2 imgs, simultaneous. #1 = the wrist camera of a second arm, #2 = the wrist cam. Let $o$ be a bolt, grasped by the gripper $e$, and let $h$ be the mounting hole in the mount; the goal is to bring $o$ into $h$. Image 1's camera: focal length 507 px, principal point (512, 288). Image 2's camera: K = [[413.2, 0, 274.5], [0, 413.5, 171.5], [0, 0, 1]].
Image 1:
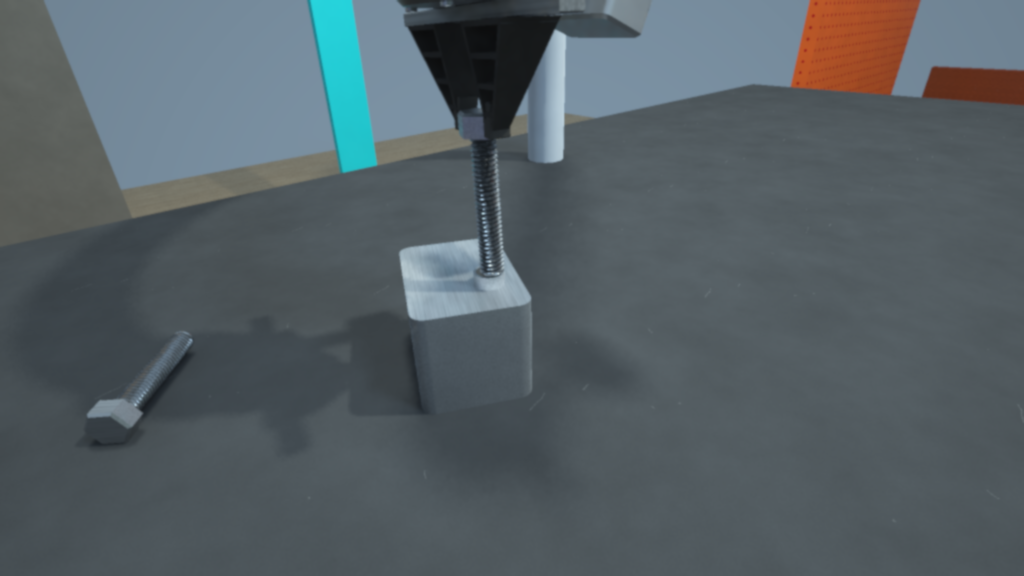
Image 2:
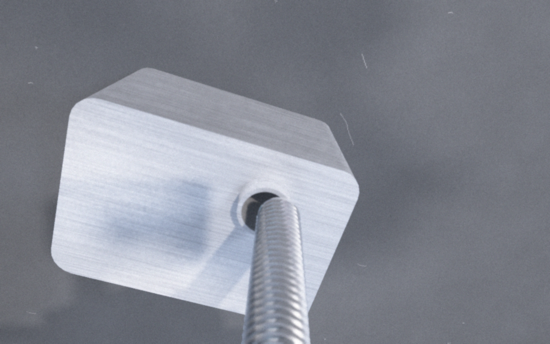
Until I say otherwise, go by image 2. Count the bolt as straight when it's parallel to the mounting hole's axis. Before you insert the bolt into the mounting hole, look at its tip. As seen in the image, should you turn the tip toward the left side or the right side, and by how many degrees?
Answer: The left side, 2 degrees

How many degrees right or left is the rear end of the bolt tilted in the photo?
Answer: 2° left.
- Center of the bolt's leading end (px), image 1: (492, 271)
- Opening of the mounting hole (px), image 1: (488, 271)
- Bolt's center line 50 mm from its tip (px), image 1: (485, 168)
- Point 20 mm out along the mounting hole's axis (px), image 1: (486, 233)
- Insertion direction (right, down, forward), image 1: [0.03, 0.88, 0.48]
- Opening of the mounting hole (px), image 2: (264, 212)
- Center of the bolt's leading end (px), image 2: (278, 215)
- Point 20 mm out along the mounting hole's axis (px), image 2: (264, 253)
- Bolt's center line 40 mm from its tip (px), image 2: (276, 318)
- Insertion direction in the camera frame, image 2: [-0.02, -0.38, 0.93]
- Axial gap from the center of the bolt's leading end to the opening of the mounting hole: 1.5 mm
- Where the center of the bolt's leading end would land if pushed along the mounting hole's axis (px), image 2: (278, 213)
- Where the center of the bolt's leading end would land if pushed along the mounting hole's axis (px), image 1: (492, 274)

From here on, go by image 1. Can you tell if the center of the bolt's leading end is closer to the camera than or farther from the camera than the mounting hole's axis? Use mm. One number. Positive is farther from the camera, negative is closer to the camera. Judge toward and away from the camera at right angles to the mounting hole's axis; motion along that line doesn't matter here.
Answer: -3.4

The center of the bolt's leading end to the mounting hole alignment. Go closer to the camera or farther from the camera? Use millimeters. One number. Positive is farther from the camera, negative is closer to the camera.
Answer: 3.4
